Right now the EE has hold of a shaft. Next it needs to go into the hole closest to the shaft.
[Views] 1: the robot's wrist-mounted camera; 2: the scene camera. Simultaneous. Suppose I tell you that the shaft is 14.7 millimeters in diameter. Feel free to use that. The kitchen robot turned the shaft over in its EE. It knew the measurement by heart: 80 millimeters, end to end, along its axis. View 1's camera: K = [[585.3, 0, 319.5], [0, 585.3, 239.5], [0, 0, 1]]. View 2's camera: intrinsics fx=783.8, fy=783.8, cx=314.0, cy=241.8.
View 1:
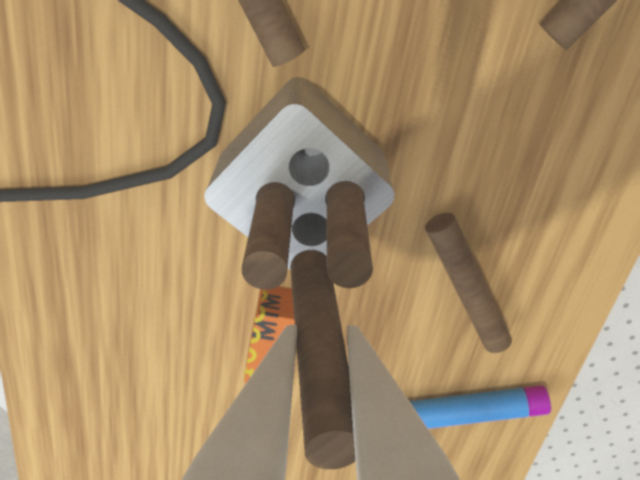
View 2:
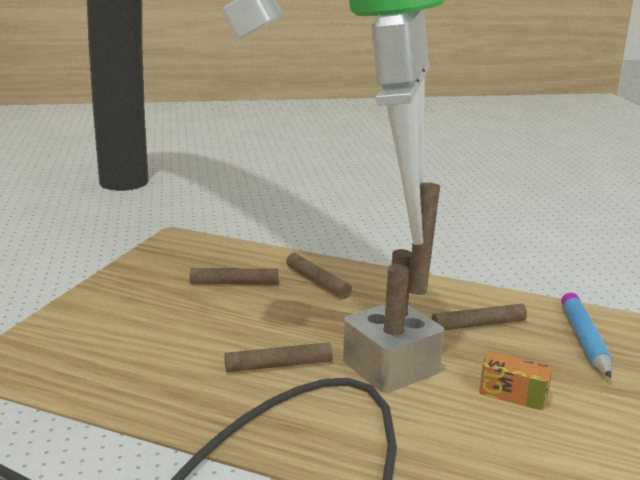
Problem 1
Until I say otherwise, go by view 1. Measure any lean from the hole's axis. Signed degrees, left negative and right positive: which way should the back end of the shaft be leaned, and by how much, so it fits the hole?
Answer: -5°
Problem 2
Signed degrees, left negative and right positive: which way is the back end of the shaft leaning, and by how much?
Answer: +5°
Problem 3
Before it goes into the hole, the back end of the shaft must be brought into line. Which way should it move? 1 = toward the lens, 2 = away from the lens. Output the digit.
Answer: 1
